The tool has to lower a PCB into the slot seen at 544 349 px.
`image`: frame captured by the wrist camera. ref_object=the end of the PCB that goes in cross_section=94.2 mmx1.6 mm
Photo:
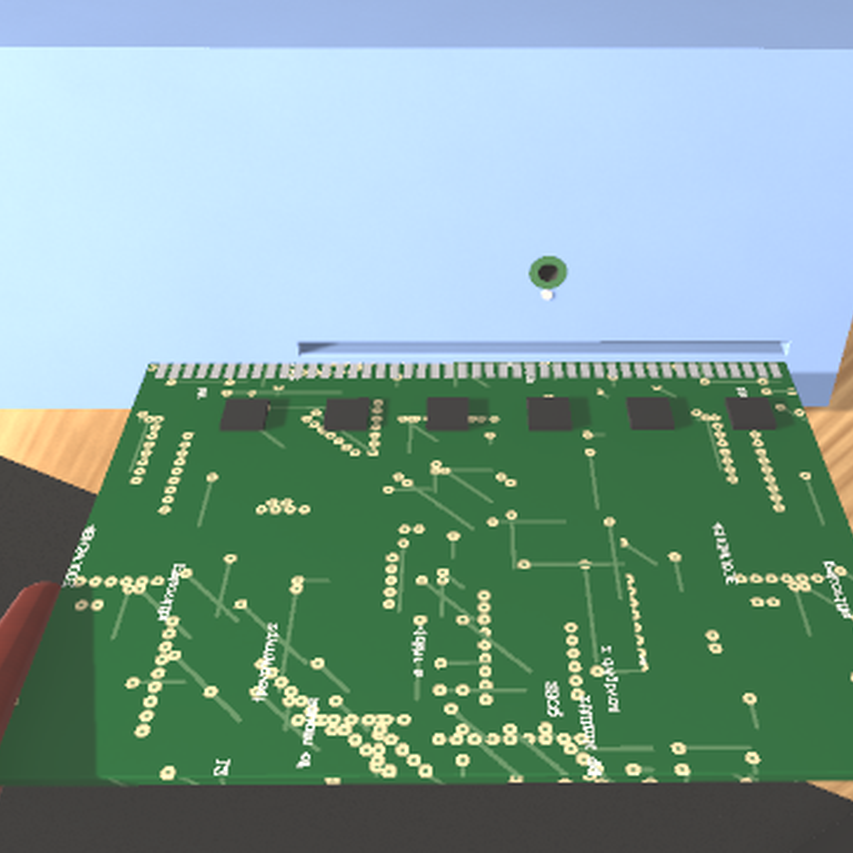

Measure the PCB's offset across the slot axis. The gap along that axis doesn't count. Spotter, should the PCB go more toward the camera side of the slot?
No

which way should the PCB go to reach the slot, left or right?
right

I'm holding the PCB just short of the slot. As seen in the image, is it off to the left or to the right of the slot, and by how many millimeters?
To the left, 13 mm
